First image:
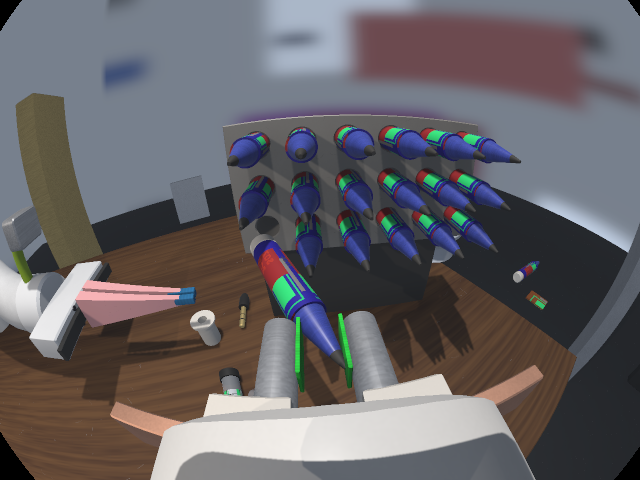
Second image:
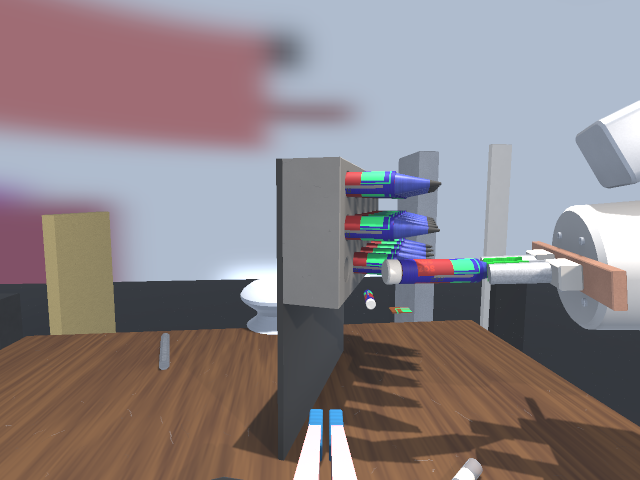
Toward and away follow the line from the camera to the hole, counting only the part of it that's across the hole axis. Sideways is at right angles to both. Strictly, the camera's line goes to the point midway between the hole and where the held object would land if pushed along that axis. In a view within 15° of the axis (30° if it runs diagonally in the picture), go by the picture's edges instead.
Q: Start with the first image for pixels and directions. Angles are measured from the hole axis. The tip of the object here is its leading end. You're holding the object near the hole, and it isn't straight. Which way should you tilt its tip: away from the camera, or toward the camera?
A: toward

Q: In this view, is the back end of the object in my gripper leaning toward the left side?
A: No
